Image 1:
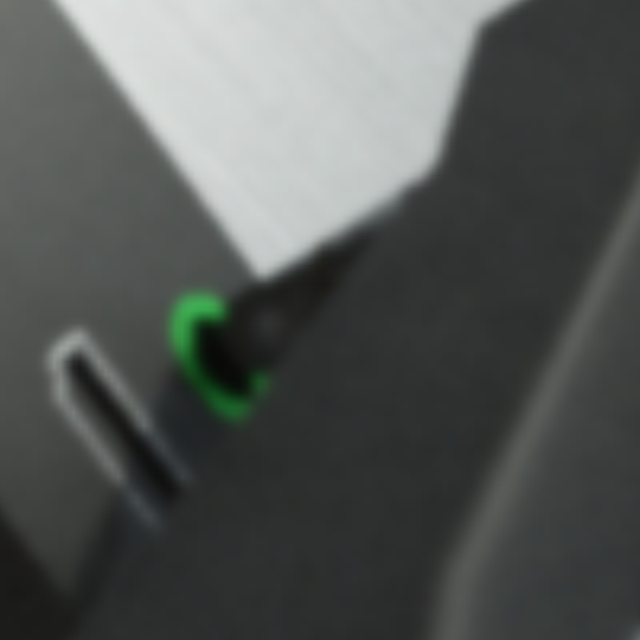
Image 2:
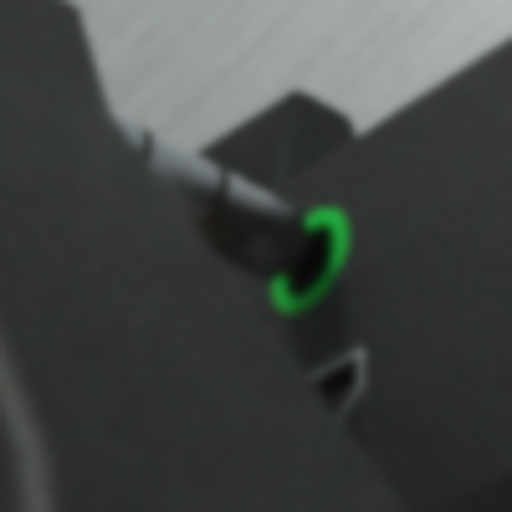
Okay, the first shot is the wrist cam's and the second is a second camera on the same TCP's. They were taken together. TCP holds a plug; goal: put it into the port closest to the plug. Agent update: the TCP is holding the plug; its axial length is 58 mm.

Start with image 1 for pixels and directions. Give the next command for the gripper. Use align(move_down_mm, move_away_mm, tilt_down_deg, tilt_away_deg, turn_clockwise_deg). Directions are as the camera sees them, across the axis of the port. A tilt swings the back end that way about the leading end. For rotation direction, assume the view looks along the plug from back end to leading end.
align(0.0, 0.0, 0, 0, 0)
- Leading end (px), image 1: (243, 345)
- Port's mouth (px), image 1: (223, 358)
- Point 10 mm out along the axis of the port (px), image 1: (334, 286)
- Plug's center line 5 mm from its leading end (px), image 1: (299, 309)
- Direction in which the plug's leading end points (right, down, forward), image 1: [-0.80, 0.51, 0.33]
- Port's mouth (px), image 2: (309, 260)
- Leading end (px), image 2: (291, 251)
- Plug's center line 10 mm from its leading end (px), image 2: (195, 199)
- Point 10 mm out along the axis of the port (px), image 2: (213, 208)
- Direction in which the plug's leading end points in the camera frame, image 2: [0.84, 0.45, 0.30]
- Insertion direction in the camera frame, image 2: [0.84, 0.45, 0.30]
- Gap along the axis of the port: 2 mm
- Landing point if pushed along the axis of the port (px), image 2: (309, 260)
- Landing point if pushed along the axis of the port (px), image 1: (222, 358)
